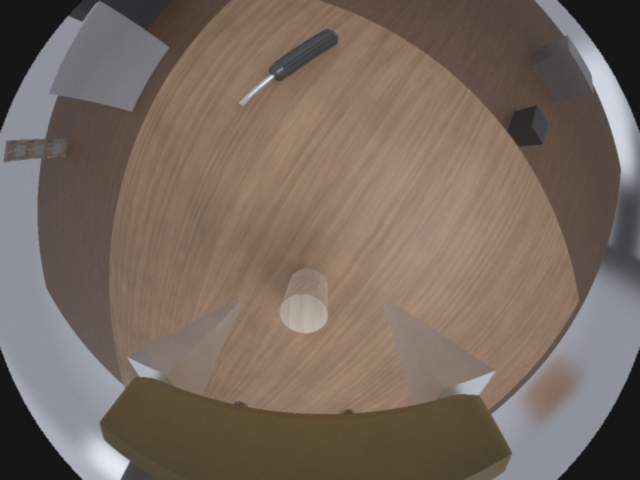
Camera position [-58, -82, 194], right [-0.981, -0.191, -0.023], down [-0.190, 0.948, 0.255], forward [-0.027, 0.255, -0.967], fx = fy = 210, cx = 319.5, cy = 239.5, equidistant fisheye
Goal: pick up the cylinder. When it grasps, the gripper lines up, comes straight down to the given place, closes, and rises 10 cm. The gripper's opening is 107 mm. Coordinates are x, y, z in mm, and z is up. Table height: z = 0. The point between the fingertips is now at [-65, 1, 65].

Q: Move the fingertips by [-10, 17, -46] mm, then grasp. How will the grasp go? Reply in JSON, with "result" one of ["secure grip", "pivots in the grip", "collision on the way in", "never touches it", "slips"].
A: {"result": "secure grip"}
